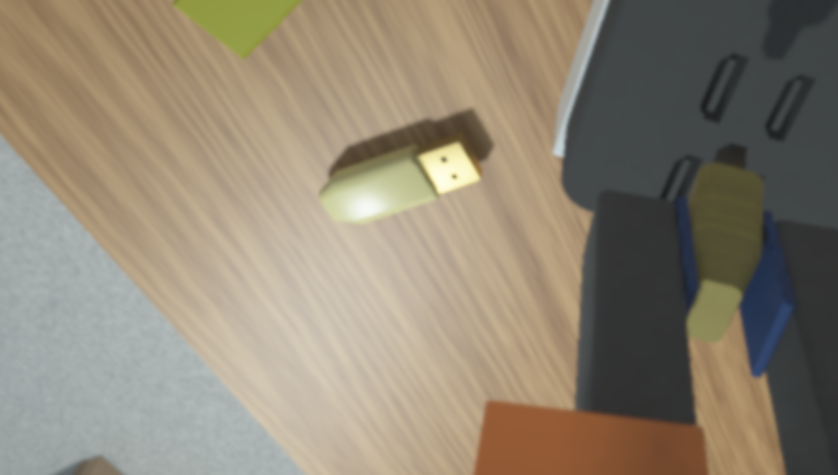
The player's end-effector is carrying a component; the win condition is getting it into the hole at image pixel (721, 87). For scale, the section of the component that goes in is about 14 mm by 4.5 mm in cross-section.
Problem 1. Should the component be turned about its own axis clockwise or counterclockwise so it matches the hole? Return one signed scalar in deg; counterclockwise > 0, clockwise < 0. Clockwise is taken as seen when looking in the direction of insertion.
-6
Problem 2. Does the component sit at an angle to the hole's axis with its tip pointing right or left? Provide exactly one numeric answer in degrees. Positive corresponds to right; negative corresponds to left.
11
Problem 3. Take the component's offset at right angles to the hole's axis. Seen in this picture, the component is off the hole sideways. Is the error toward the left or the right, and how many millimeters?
Toward the left, 3 mm
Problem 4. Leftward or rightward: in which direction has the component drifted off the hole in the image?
Leftward
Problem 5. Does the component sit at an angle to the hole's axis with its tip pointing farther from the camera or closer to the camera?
closer
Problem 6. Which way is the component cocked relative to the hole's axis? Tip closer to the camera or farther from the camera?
closer
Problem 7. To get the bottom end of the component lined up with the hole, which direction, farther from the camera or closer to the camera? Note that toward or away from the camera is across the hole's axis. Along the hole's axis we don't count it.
closer
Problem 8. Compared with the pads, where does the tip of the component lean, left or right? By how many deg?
8 degrees right
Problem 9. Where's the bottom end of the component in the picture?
[722, 173]
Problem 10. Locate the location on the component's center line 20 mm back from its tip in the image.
[713, 256]
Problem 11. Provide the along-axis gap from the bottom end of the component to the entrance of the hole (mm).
18
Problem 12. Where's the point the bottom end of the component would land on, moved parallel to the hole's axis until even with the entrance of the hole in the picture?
[711, 119]
